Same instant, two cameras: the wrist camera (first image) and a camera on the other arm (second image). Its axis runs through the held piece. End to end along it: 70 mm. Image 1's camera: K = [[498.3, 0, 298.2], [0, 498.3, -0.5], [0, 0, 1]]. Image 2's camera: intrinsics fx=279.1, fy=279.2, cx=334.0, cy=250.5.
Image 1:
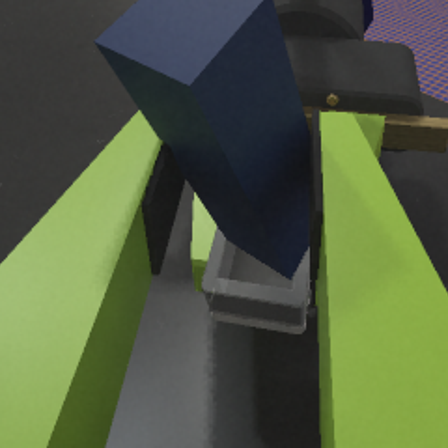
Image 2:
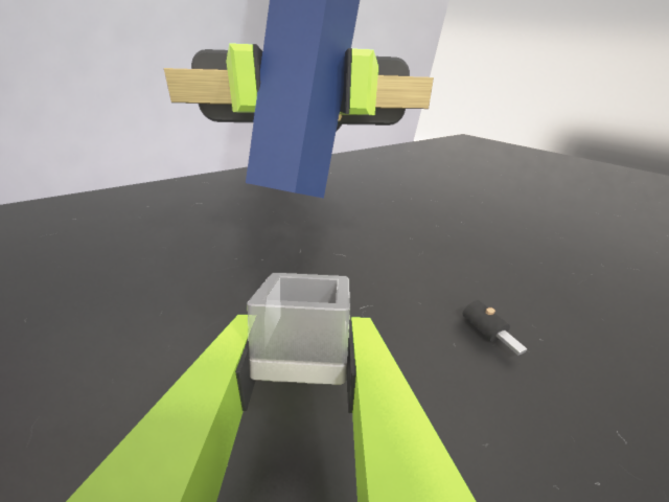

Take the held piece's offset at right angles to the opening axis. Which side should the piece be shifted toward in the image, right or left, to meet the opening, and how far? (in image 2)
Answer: Right, 5.9 mm

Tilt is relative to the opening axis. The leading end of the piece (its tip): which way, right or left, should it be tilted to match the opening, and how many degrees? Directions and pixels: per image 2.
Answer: Right, 9°

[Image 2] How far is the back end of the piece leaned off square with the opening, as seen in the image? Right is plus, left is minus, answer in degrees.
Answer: 9°

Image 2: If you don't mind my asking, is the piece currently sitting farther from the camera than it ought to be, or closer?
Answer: farther

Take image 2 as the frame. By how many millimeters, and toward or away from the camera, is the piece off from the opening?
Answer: 7.7 mm away from the camera.

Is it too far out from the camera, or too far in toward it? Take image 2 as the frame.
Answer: Too far out from the camera, 7.7 mm.

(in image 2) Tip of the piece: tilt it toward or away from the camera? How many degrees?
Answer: Away, 2°
